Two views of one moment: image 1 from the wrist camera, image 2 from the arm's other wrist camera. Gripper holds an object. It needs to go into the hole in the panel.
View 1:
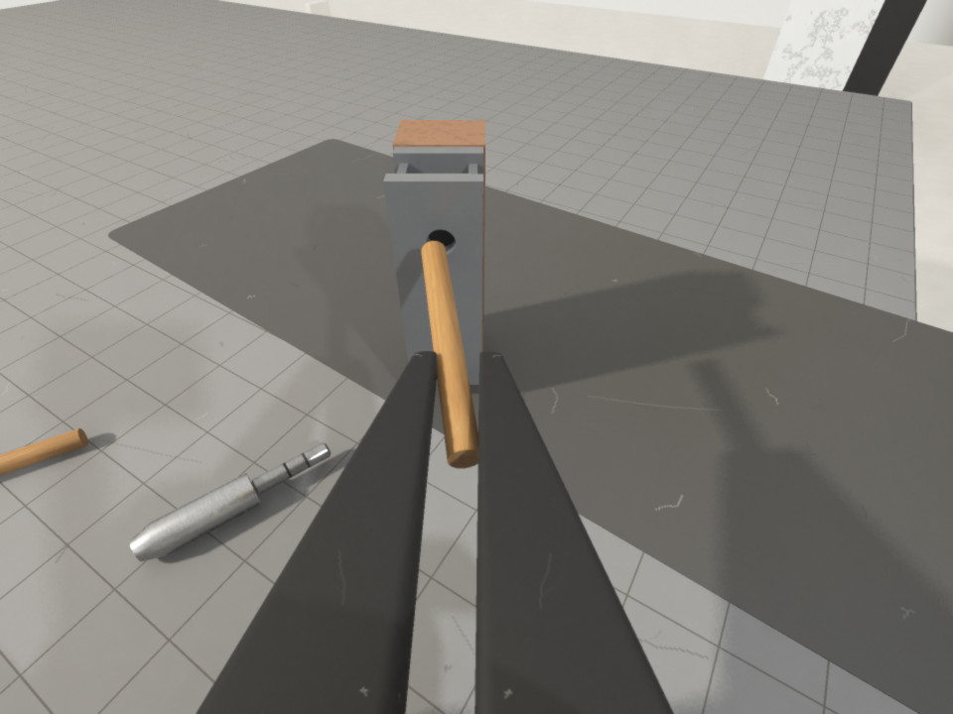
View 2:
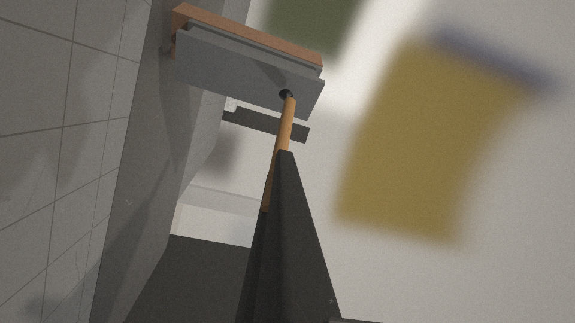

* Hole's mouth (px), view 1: (441, 242)
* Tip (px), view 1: (433, 251)
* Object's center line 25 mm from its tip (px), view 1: (441, 302)
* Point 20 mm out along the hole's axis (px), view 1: (436, 277)
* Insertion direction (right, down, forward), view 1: [0.01, -0.70, 0.72]
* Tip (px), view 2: (289, 102)
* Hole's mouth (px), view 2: (285, 95)
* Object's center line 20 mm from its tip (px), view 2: (285, 123)
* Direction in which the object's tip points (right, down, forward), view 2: [0.12, -0.78, 0.61]
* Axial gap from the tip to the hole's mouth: 0.0095 m
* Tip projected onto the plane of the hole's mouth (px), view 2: (290, 94)
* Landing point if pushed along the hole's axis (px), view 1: (435, 235)

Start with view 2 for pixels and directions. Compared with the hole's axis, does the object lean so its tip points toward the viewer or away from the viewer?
Toward

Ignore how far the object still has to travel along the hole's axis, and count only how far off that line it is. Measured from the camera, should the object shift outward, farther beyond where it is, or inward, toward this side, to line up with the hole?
Outward

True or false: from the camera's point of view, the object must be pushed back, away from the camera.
True

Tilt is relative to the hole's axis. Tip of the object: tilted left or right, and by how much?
Right by 6.0°

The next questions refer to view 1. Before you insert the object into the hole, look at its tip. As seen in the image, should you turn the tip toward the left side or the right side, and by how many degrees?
The right side, 9.6 degrees

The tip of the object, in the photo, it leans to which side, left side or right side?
left
